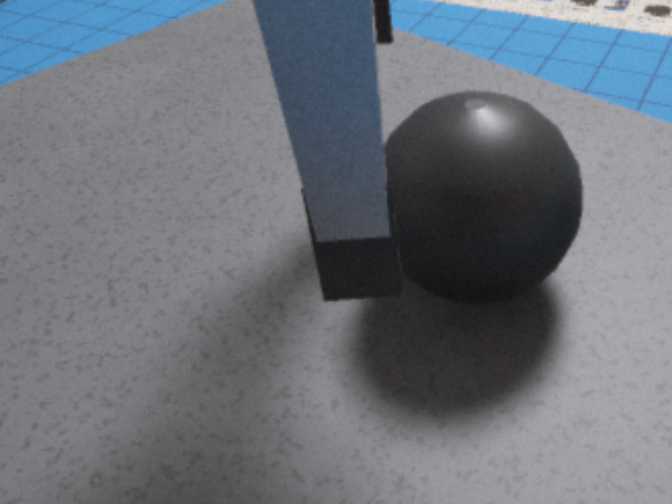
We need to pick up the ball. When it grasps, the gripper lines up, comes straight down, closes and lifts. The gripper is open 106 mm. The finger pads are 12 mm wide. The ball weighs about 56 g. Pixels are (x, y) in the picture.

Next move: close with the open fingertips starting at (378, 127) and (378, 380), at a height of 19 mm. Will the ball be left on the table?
Yes
